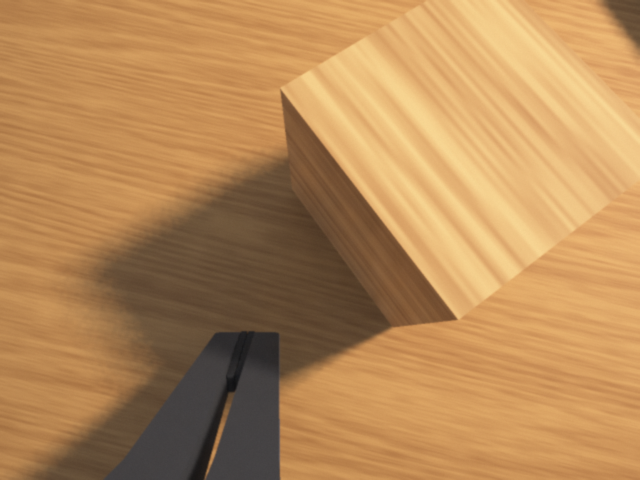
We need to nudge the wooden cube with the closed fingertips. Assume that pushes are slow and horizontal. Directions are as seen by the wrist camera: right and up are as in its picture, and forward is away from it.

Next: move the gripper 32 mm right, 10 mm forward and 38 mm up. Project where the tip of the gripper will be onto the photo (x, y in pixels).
(355, 209)

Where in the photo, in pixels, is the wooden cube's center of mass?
(432, 176)

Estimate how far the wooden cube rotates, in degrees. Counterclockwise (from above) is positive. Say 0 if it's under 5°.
-9

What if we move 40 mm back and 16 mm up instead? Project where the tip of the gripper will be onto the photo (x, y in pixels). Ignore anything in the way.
(209, 306)

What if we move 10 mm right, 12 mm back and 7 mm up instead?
(278, 322)

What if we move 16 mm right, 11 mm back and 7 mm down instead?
(303, 377)

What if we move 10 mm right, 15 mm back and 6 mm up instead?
(276, 330)

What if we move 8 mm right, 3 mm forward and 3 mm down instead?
(278, 347)

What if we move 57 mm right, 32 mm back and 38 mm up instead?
(496, 190)
